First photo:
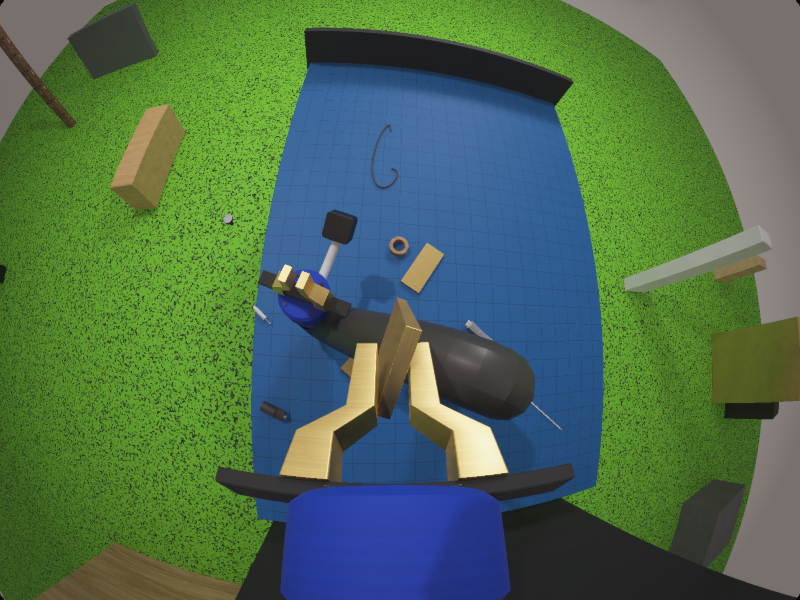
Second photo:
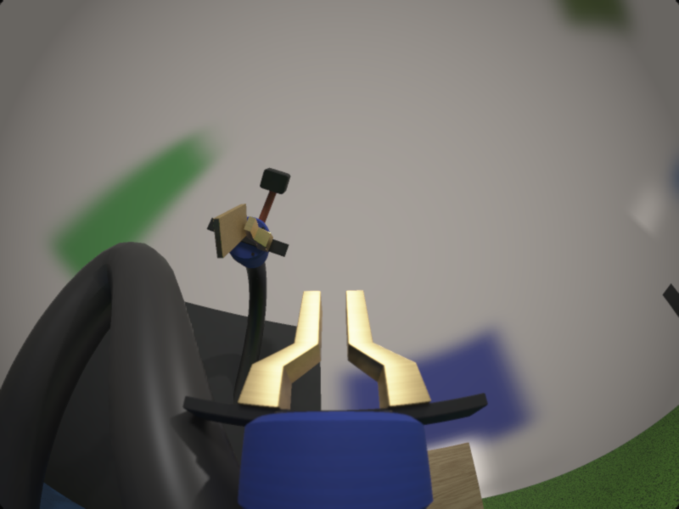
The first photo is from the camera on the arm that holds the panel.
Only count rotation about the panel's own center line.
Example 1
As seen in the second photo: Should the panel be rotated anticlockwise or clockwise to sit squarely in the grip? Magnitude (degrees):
clockwise, 19°

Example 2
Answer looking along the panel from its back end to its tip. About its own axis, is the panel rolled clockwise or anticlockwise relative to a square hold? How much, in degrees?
clockwise, 19°

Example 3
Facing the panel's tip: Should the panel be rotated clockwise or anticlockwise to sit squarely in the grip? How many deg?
clockwise, 19°
